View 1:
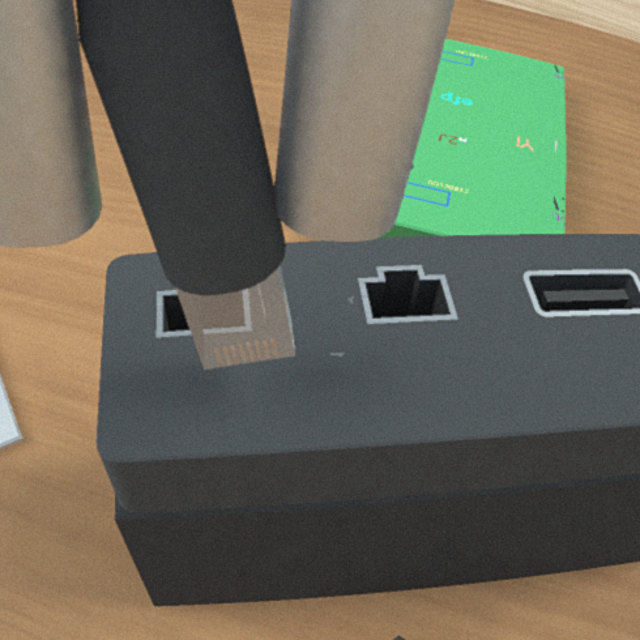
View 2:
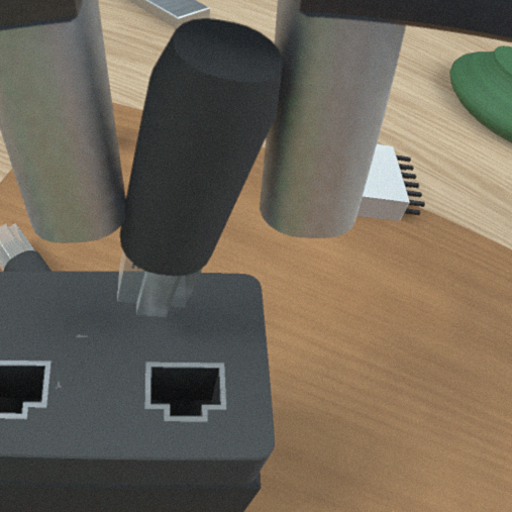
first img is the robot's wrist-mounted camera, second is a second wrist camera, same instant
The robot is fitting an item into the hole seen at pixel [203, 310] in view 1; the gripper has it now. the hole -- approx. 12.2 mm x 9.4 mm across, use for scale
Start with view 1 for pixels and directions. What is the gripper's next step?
Swing the item's rear end 8° right and 6° towards the camera, pivoting on its bottom. Shift the item 6 mm left and 14 mm away from the camera. Then push it straight in.

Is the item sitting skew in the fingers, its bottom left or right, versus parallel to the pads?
right
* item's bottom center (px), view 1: [248, 344]
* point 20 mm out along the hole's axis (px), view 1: [190, 212]
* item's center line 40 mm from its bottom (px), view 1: [168, 62]
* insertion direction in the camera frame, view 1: [0.11, 0.53, 0.84]
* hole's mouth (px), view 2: [185, 385]
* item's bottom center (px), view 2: [151, 288]
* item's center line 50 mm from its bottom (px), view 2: [225, 57]
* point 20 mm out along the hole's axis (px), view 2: [192, 327]
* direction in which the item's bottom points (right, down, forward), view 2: [-0.19, 0.35, 0.92]
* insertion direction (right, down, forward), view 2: [-0.05, 0.44, 0.90]
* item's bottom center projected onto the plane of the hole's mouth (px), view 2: [151, 316]
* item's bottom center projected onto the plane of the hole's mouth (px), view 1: [250, 385]
